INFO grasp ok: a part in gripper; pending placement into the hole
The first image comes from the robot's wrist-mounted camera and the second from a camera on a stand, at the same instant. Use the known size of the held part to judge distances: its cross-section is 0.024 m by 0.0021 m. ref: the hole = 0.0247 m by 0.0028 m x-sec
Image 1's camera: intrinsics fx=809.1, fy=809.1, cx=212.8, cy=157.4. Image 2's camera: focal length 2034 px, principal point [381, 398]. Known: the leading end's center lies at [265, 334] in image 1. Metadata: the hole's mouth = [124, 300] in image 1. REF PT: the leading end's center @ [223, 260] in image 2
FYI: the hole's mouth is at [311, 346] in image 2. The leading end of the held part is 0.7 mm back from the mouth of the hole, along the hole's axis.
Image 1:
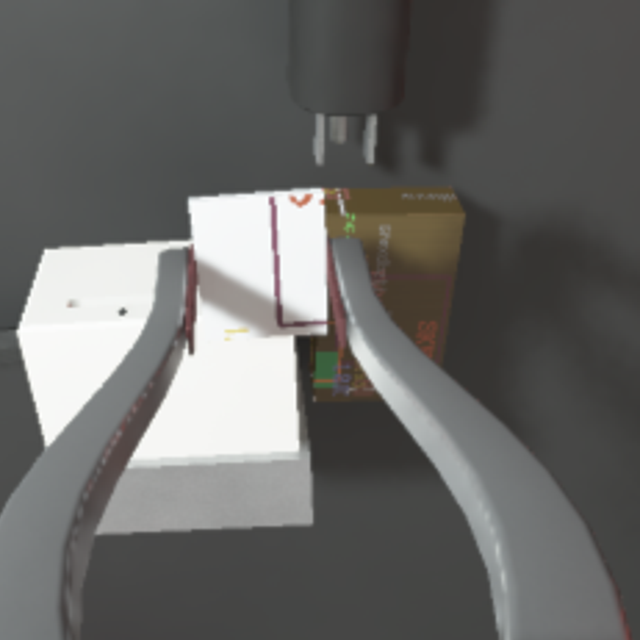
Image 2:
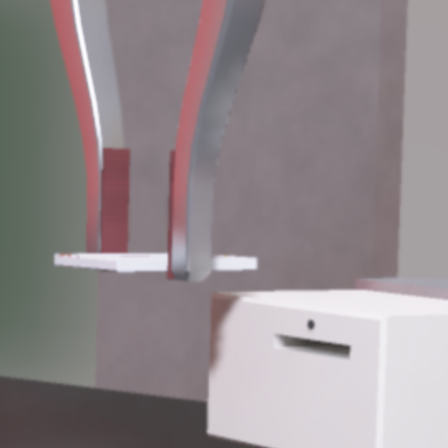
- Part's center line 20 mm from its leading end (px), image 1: [260, 250]
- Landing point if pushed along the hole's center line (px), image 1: [266, 337]
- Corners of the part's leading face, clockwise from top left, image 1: [205, 335], [325, 327], [327, 334], [205, 342]
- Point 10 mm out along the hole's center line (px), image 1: [118, 262]
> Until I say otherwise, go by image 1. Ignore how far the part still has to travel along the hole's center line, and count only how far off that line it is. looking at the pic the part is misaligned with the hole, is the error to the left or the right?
to the right
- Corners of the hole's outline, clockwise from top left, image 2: [273, 333], [350, 345], [350, 360], [273, 347]
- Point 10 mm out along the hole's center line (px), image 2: [268, 347]
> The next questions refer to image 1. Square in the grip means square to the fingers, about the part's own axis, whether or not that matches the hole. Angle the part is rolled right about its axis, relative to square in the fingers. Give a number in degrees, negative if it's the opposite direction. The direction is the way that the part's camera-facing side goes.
1
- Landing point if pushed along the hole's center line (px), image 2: [225, 260]
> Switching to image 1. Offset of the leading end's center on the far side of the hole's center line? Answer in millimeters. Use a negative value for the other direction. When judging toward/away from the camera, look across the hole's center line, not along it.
-18
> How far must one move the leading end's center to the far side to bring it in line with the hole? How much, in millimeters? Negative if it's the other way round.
18
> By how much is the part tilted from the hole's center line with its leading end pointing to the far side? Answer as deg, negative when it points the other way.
0
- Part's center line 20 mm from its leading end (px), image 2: [138, 261]
